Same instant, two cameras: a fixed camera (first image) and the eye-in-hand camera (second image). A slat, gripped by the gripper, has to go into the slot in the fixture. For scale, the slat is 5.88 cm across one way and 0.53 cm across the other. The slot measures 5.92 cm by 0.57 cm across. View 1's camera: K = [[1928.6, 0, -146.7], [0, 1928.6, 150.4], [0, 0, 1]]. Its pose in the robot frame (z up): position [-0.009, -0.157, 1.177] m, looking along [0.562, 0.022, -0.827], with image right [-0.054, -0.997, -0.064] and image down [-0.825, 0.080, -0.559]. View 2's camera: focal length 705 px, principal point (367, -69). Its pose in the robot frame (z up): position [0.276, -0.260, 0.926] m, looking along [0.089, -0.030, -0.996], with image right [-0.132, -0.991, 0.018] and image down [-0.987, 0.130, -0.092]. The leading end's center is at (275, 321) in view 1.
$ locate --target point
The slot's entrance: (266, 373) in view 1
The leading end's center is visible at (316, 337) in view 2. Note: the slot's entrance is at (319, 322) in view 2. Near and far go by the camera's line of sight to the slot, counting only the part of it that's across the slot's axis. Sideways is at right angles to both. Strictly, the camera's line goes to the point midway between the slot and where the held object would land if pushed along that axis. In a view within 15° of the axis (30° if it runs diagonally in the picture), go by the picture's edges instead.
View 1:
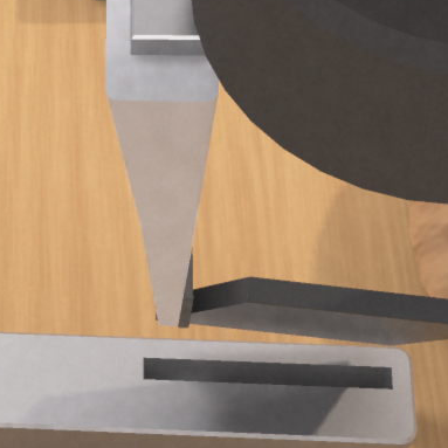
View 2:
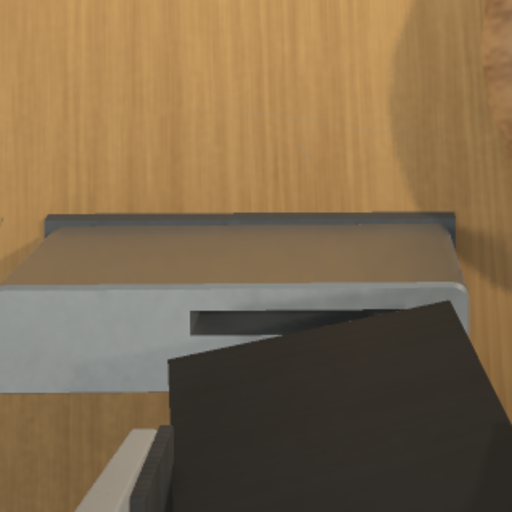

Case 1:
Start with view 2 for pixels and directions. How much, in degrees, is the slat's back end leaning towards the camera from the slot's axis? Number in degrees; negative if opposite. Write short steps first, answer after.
Leading end at (316, 337)
30 mm back along its center line: (356, 487)
If it were straight, that would be at (306, 442)
The difference has a component of 53.6 px away from the camera
At about 6.06 px/mm, that's 53.6 / 6.06 = 8.8 mm
Its back end leans asin(8.8 / 30) = 17° that way, so its leading end points towards the camera
Final answer: -17

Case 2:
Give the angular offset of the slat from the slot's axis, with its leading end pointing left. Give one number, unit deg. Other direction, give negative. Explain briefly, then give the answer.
Leading end at (316, 337)
30 mm back along its center line: (356, 487)
If it were straight, that would be at (306, 442)
The difference has a component of 54.1 px right
At about 6.04 px/mm, that's 54.1 / 6.04 = 9.0 mm
Its back end leans asin(9.0 / 30) = 17° that way, so its leading end points left
Final answer: +17

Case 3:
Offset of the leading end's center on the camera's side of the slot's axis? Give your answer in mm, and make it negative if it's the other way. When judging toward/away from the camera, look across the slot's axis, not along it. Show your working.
View 2: leading end at (316, 337), slot at (319, 322)
View 1: leading end at (275, 321), slot at (266, 373)
Let g be the gap along the axis, d the offset away from view 2's camera, and s the offset to the right in view 2
s ≈ -0.4 mm
In view 2 it looks 2.7 mm out along the axis: 0.48 g + 0.88 d = 2.7
In view 1 it looks 12.1 mm out along the axis: 0.4 g - 0.9 d + 0.19 s = 12.1
Solving: g = 16.8 mm, d = -6.1 mm
Final answer: +6.1
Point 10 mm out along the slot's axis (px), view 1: (271, 357)
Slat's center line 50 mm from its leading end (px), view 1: (369, 306)
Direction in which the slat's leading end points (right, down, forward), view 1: [-0.18, 0.15, 0.97]
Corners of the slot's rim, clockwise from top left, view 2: (190, 310), (448, 308), (448, 333), (190, 335)
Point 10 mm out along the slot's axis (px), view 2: (317, 347)
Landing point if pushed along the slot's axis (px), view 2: (320, 295)
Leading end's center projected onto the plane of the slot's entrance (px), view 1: (266, 349)

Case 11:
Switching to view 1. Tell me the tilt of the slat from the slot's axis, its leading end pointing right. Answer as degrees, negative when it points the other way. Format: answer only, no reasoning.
-21

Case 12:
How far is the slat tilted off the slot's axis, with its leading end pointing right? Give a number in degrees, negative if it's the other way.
-21
